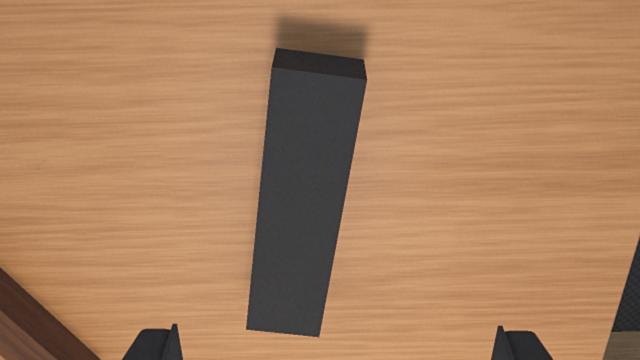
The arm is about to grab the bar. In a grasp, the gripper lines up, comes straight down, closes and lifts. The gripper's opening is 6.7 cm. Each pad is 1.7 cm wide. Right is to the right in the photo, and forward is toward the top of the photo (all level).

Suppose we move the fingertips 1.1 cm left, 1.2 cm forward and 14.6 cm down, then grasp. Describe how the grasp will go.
It's held firmly, and lifts cleanly.
